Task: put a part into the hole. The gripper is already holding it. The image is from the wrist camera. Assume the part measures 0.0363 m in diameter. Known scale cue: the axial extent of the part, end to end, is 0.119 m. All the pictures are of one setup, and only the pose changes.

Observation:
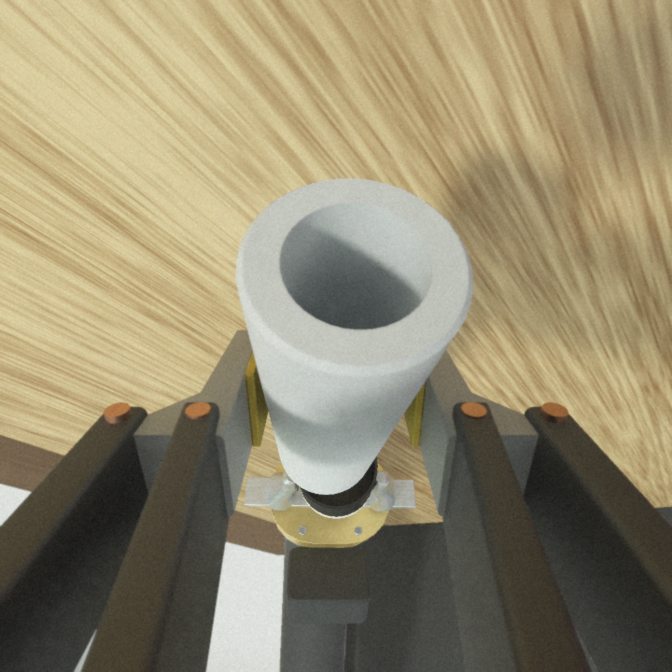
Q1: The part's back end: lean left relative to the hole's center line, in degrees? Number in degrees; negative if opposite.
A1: -3
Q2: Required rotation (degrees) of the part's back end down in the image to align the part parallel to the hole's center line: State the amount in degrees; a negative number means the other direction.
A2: -2
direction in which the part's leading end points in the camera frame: [-0.06, 0.45, 0.89]

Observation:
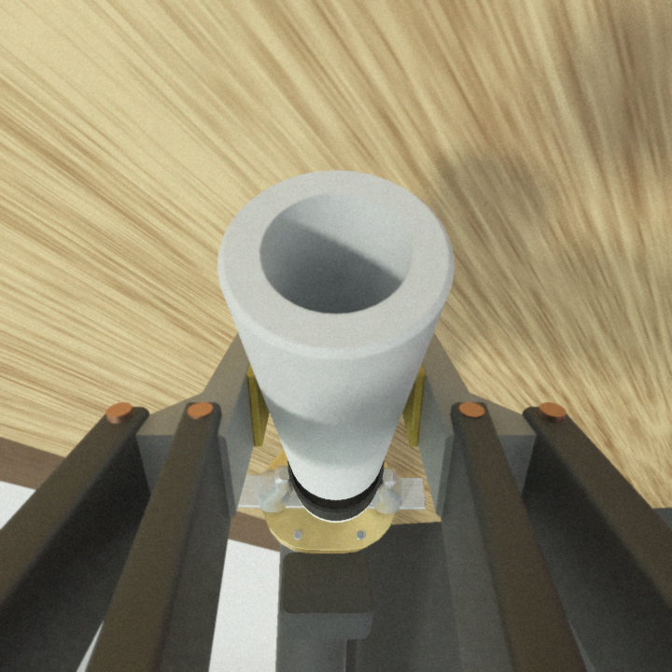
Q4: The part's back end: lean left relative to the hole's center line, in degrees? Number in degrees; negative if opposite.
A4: 0
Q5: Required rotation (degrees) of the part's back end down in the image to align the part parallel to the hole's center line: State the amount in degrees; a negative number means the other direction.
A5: 0
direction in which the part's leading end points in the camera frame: [0.00, 0.48, 0.88]

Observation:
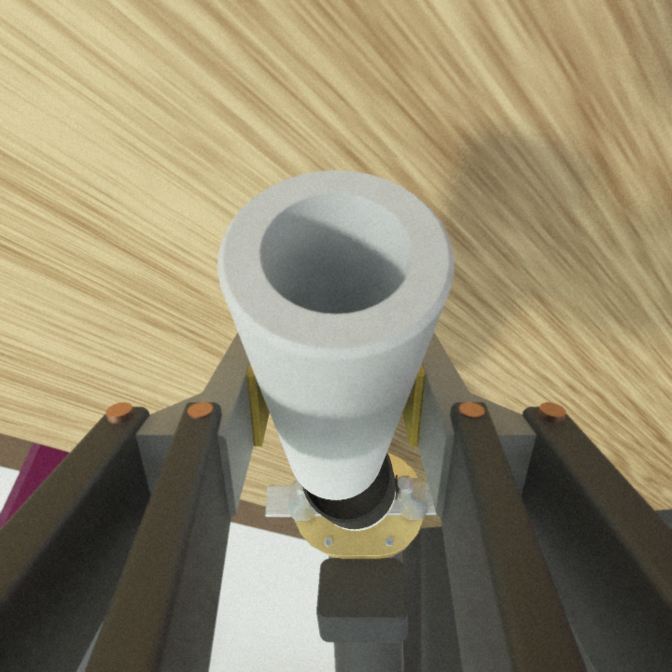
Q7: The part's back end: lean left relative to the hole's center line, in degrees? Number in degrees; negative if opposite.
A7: -9
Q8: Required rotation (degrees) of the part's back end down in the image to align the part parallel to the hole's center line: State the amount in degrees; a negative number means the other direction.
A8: 0
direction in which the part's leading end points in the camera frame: [0.00, 0.48, 0.88]

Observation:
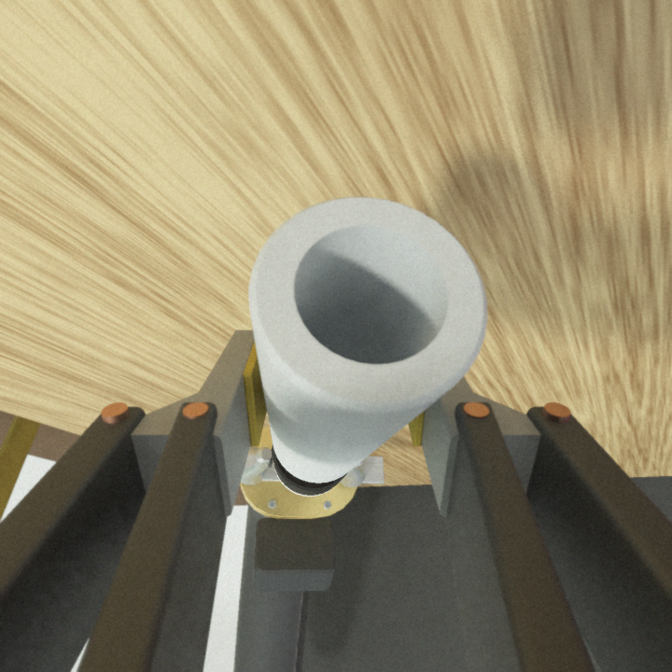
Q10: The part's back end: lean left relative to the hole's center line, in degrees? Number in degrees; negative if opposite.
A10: 0
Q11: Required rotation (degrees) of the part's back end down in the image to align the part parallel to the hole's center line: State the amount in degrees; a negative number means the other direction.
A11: -1
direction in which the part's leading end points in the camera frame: [-0.10, 0.38, 0.92]

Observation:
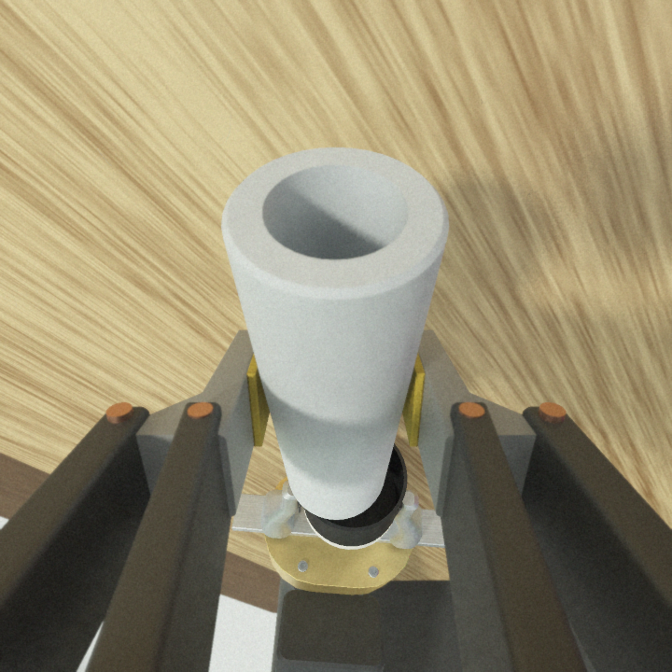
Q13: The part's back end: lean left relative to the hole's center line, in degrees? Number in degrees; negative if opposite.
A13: +1
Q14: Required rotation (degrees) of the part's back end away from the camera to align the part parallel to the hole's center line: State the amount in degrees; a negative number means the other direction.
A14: -1
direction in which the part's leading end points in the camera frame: [0.00, 0.59, 0.81]

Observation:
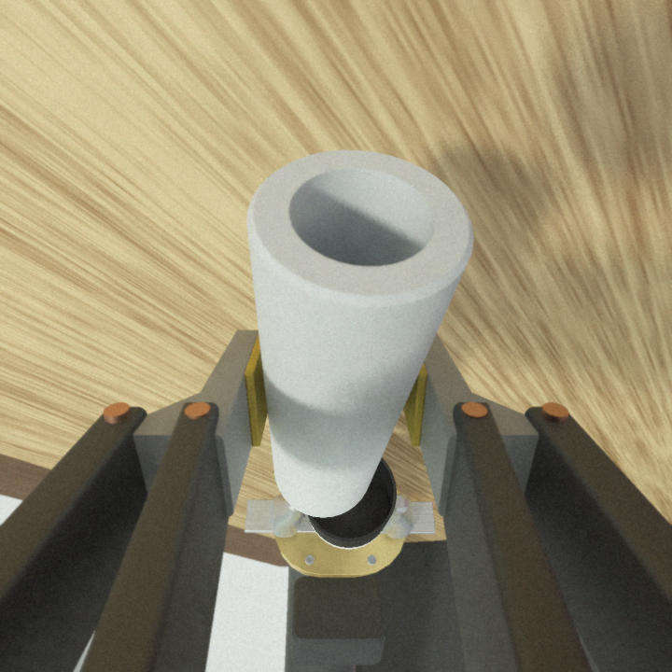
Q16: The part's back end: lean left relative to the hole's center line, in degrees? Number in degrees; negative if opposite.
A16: -5
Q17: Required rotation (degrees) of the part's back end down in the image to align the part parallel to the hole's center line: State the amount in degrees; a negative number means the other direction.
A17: +5
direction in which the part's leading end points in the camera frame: [-0.07, 0.57, 0.82]

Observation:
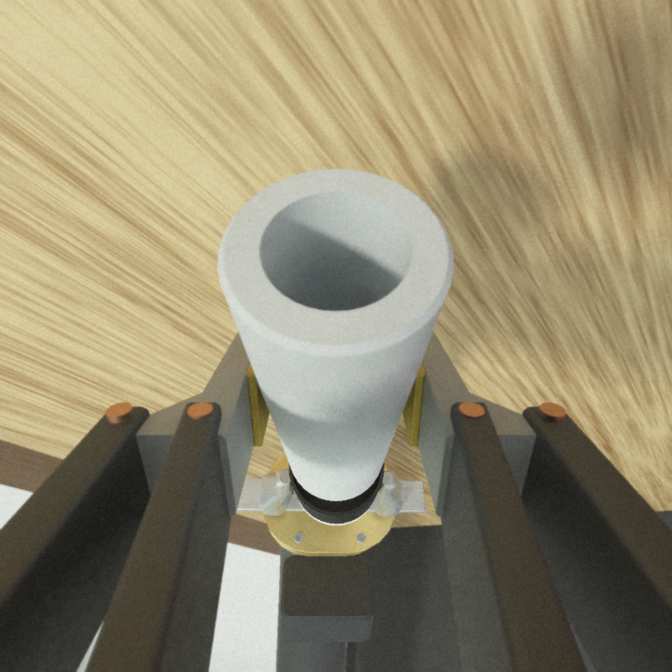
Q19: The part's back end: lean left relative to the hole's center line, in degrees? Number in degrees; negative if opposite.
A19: 0
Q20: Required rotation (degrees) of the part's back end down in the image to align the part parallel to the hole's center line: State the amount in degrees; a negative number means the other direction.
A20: 0
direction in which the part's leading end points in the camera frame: [0.00, 0.48, 0.88]

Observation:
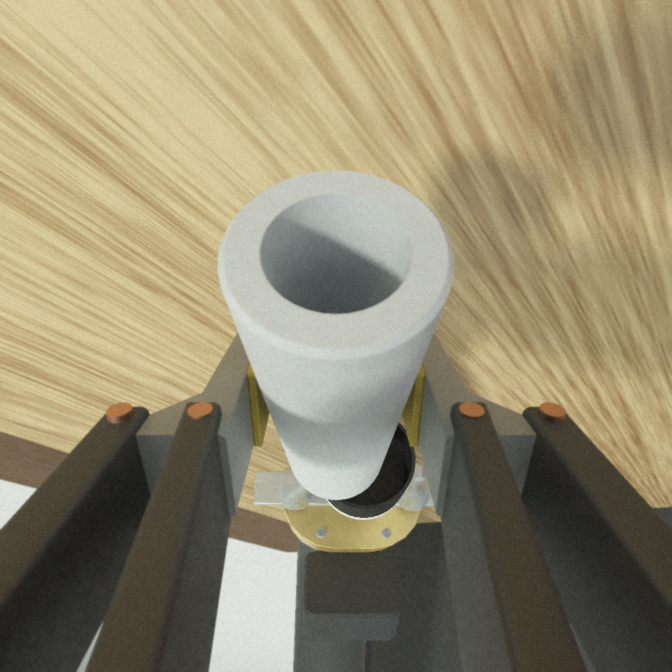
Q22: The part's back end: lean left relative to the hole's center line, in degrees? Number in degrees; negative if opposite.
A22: -1
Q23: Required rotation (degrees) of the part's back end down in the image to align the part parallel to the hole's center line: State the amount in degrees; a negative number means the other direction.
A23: 0
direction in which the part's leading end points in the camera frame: [0.00, 0.48, 0.88]
